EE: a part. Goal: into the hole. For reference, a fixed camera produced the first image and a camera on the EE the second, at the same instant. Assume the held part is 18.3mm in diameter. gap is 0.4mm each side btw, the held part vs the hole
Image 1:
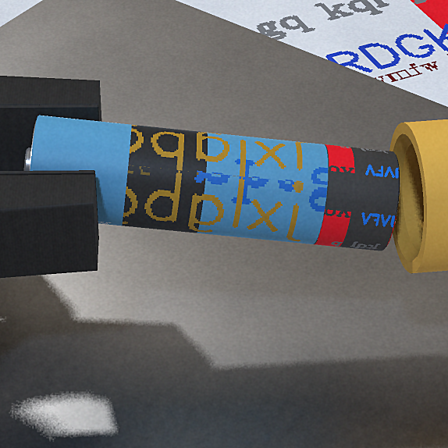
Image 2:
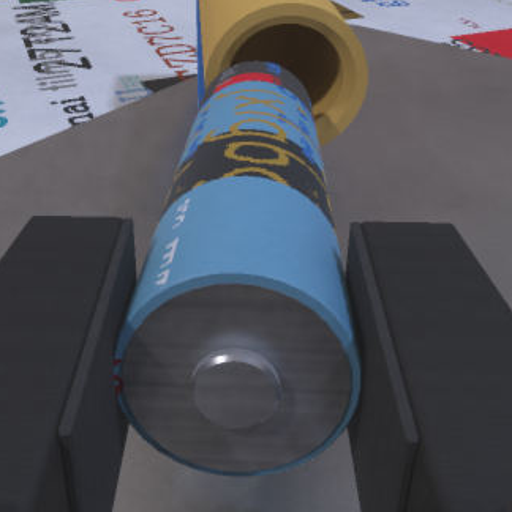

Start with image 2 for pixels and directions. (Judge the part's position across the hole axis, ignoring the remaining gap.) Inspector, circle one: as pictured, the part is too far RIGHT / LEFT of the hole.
Left
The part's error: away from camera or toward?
Away from the camera.
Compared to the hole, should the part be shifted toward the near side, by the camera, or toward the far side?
Toward the near side, 3 mm.
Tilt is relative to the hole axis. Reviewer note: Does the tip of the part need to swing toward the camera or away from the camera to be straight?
The tip needs to swing 9° toward the camera.
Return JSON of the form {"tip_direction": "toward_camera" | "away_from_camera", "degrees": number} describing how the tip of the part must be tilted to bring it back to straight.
{"tip_direction": "toward_camera", "degrees": 9}
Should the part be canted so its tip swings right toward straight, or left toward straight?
Left
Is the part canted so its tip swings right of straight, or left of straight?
Right
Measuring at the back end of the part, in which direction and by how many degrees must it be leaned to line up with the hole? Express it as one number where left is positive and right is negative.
-4°
